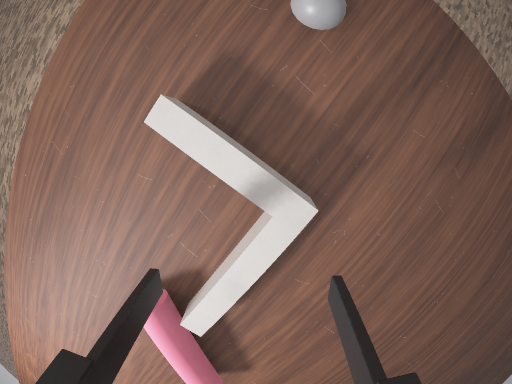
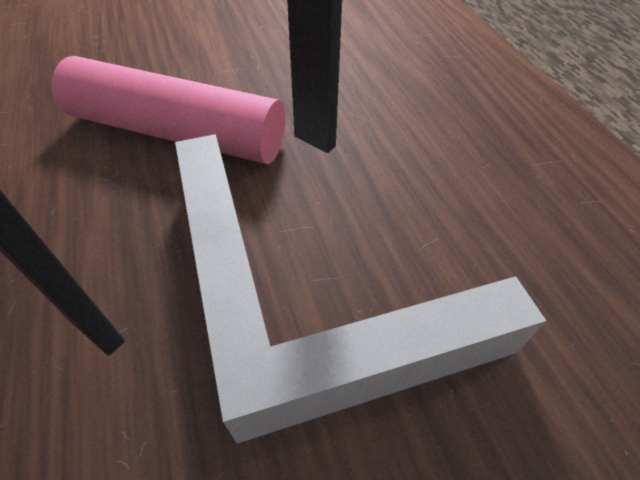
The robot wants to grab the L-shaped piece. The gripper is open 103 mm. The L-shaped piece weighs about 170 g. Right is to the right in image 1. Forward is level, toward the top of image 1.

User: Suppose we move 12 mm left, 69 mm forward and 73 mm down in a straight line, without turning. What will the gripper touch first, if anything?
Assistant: The L-shaped piece
